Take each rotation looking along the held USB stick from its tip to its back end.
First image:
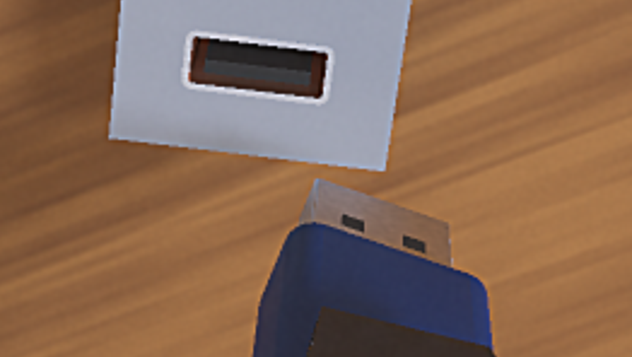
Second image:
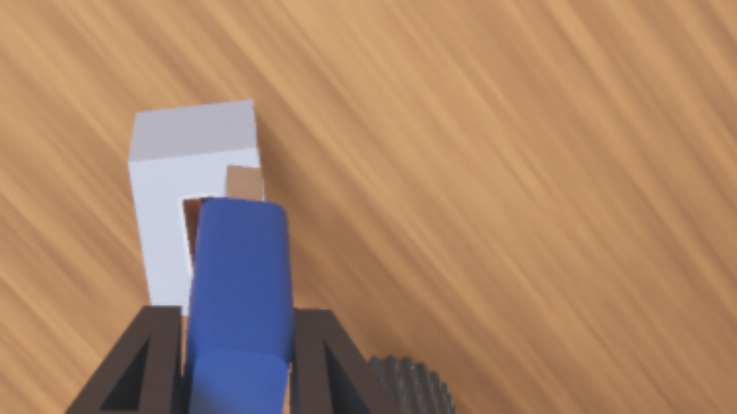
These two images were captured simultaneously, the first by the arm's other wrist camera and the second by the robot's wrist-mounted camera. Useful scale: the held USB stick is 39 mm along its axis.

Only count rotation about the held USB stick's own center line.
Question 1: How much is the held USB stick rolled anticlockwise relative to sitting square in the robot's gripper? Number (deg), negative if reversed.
5.8
